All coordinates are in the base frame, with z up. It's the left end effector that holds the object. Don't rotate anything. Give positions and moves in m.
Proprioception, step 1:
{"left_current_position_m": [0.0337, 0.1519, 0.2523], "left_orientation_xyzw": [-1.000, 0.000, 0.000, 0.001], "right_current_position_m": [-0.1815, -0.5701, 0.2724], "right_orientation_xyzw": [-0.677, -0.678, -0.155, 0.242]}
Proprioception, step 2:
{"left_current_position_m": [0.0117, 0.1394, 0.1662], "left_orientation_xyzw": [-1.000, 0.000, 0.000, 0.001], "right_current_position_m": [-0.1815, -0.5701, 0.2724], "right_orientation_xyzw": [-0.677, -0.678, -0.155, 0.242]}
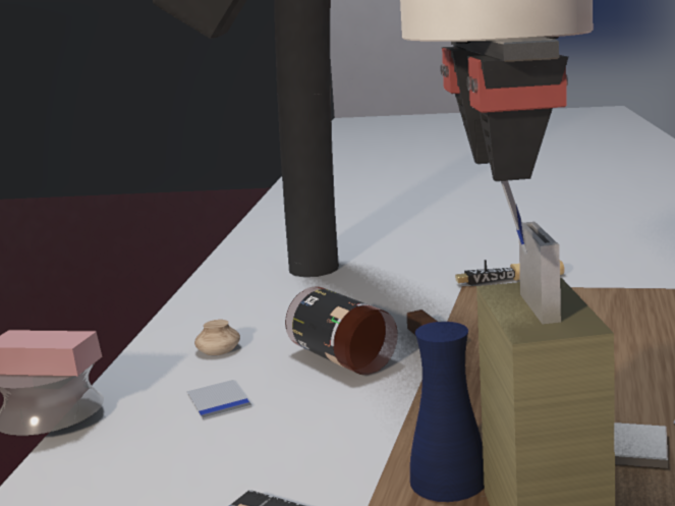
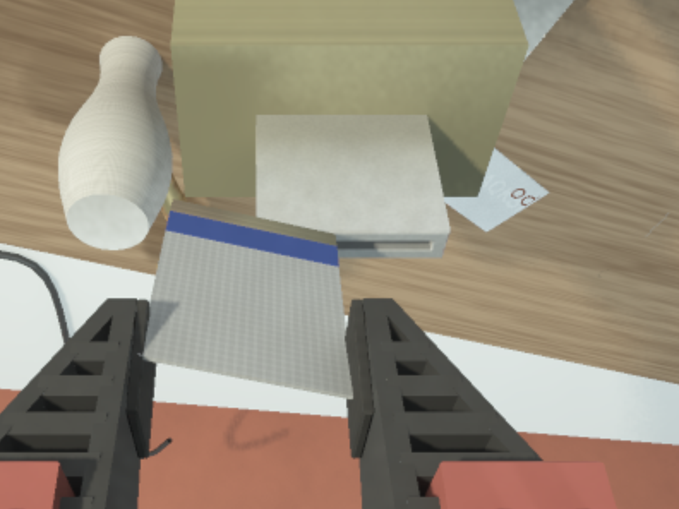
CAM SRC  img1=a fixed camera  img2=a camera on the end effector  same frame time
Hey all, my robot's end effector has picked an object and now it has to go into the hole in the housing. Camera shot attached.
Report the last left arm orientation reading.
[-1.000, 0.000, 0.000, 0.001]
